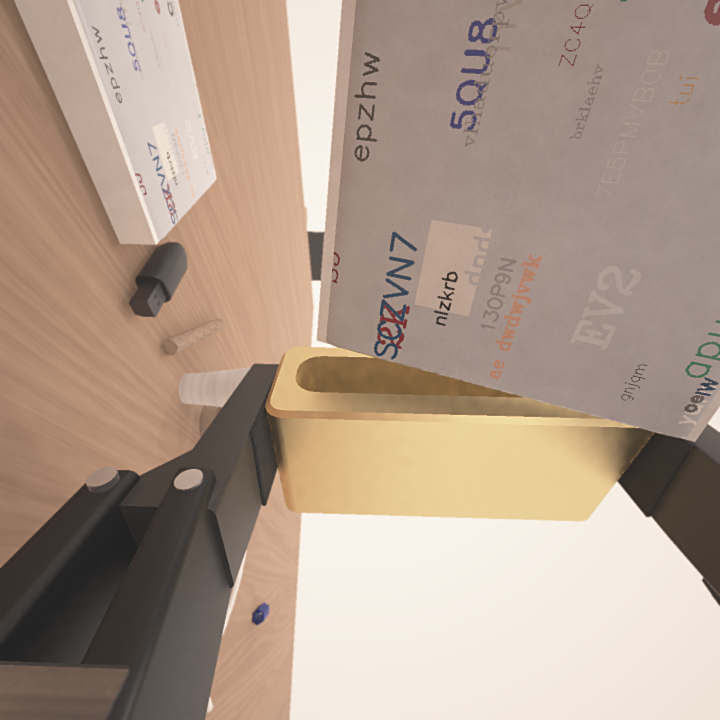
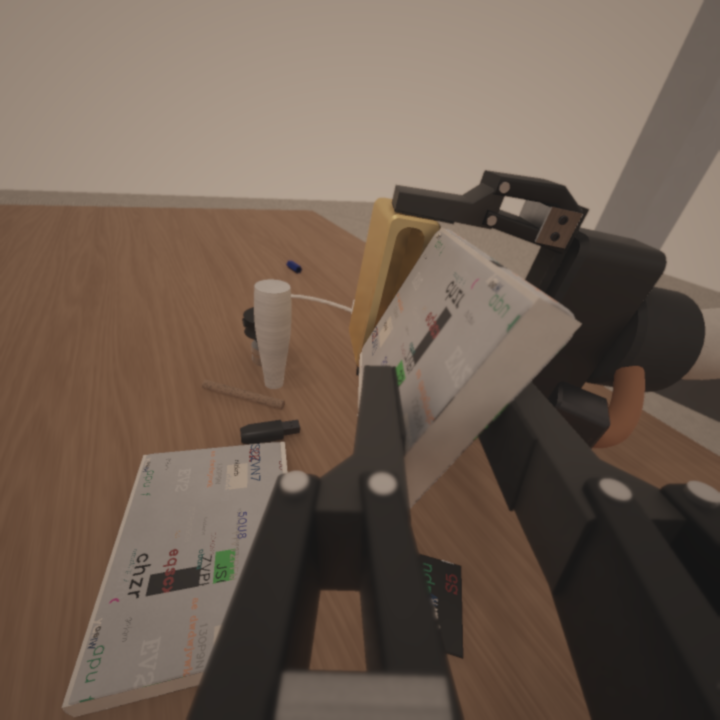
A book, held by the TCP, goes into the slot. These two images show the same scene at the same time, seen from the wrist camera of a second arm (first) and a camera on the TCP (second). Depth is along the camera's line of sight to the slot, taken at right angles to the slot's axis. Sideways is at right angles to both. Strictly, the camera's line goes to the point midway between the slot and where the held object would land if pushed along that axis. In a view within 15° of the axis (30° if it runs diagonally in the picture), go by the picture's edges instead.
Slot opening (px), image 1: [455, 376]
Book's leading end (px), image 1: [484, 373]
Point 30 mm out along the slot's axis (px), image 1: [480, 266]
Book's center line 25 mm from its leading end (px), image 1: [518, 269]
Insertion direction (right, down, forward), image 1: [-0.01, 0.80, 0.60]
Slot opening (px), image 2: [393, 303]
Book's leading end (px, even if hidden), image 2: [407, 301]
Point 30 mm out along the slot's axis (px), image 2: [405, 330]
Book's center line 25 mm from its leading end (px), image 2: [412, 317]
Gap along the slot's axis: 5.6 mm
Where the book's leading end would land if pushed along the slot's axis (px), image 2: [404, 296]
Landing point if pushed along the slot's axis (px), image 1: [479, 391]

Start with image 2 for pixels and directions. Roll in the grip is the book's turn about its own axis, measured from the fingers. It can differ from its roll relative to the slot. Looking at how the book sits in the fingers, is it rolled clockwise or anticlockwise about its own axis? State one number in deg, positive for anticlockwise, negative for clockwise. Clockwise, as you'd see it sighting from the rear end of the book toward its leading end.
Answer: -29

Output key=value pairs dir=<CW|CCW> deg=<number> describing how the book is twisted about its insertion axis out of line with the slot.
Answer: dir=CW deg=19

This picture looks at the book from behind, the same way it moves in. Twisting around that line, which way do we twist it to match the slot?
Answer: Counterclockwise.

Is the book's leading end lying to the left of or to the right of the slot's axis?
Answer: Right

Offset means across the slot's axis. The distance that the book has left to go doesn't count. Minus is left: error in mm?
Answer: 7.4 mm

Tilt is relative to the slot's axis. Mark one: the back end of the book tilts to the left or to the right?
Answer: left

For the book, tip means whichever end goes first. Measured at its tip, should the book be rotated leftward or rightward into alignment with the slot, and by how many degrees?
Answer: Leftward, 4°

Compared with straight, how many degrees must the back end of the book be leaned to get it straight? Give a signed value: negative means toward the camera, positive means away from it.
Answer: +11°

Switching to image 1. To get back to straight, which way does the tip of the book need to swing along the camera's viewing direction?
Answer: Away from the camera

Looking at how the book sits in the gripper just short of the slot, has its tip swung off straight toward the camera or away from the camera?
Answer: Its tip has swung 12° toward the camera.

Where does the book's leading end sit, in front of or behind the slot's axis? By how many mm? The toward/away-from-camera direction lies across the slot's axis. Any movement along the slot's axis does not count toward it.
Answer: 3.5 mm in front
